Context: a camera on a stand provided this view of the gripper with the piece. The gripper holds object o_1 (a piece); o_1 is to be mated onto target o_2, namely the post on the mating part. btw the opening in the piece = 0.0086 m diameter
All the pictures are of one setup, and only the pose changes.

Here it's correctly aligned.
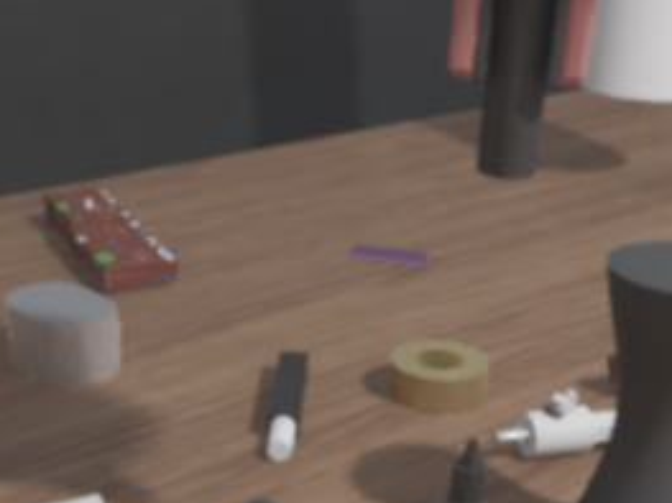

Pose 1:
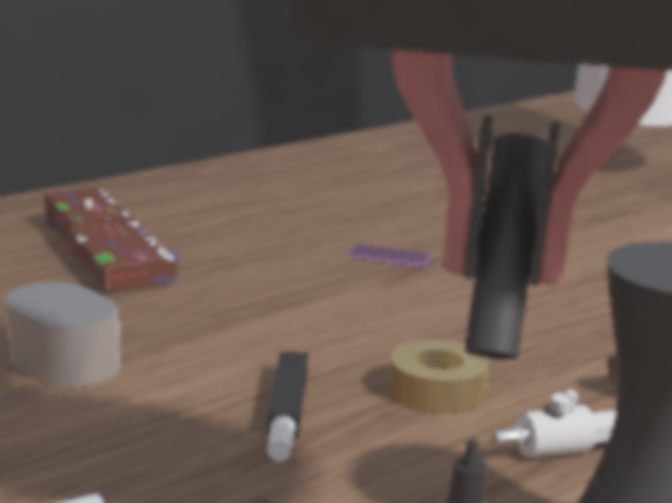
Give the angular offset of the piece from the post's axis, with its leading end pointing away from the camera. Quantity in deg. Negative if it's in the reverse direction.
-31.8
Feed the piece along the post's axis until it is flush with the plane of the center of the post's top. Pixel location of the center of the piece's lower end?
(480, 441)

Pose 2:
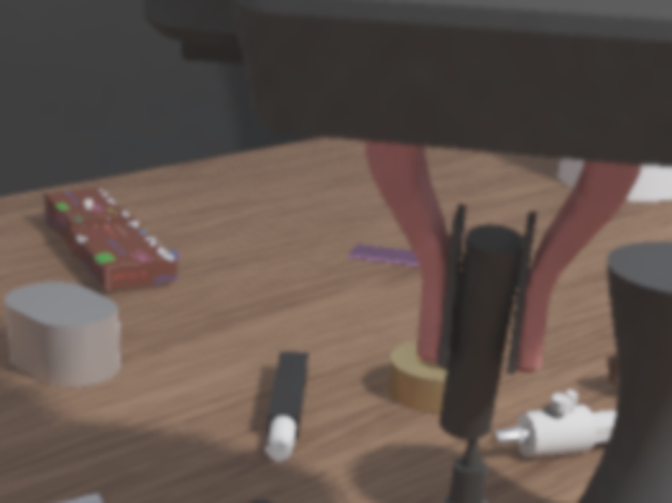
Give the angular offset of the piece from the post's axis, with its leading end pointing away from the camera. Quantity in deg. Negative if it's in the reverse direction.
10.1
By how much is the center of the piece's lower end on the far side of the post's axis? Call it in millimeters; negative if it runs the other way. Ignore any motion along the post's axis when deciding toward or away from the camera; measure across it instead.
0.3
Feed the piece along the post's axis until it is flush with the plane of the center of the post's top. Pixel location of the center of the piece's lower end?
(463, 439)

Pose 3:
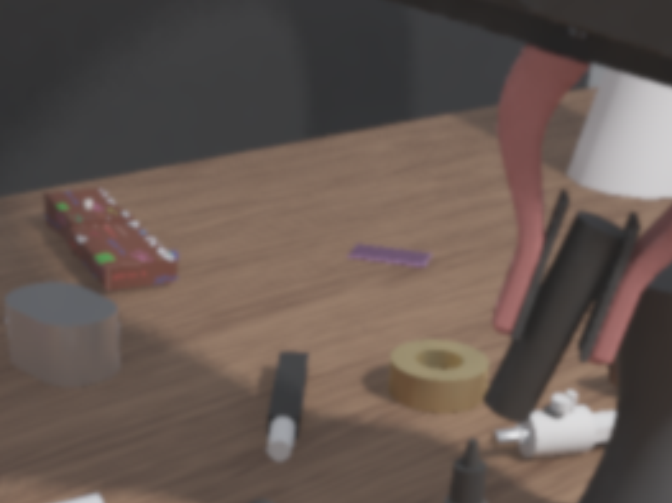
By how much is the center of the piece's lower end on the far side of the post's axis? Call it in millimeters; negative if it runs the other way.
8.4
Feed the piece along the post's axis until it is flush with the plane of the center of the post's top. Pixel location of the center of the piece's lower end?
(503, 427)

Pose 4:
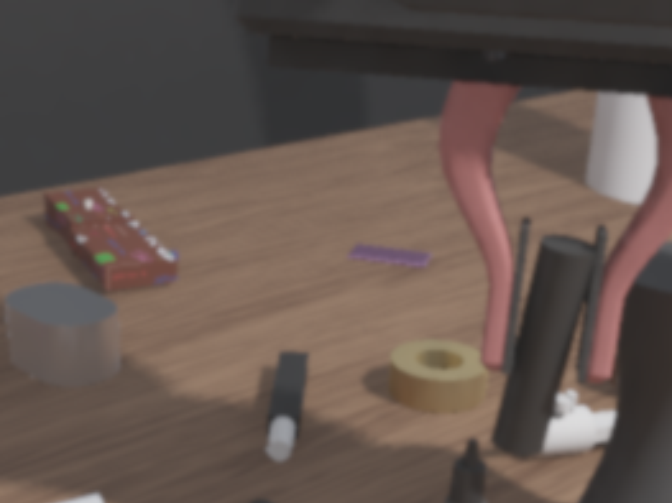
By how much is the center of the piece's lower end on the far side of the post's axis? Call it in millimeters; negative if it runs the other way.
-0.5
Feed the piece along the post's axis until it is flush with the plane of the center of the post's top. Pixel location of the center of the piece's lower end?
(516, 447)

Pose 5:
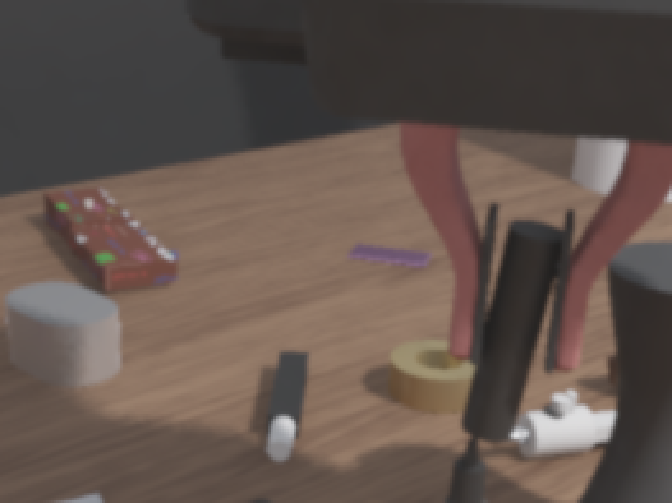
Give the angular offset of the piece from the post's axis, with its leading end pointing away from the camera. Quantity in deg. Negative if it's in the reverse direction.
0.6
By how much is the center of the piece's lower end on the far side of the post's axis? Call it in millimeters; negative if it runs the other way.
-0.7
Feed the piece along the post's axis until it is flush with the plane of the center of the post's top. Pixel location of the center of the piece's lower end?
(484, 443)

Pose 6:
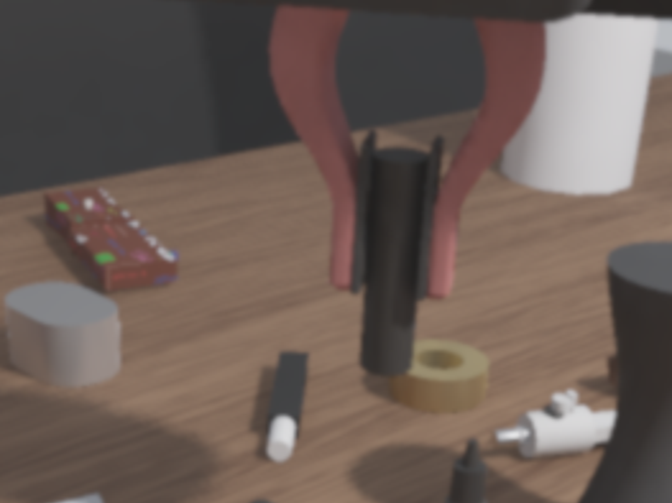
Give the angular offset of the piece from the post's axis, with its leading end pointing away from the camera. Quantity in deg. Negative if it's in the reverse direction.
0.1
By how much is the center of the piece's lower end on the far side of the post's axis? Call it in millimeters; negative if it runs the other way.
1.9
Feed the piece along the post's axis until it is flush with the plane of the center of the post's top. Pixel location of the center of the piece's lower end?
(380, 428)
